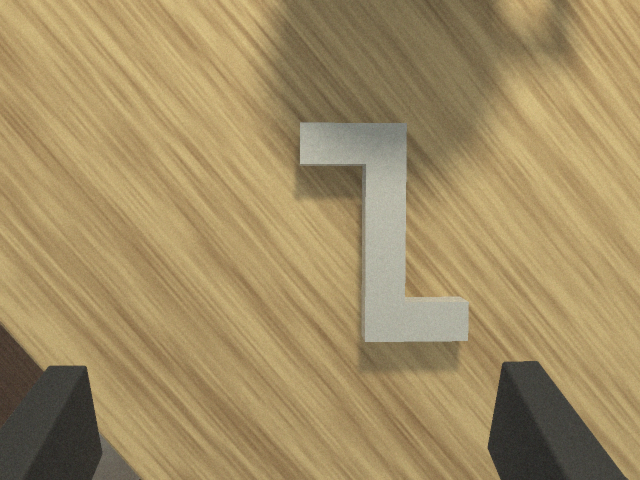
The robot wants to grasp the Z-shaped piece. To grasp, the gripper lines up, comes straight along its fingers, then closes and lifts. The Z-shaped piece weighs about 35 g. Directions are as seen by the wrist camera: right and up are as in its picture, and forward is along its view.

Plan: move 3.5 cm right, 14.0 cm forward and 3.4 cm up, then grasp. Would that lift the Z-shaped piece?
Yes.
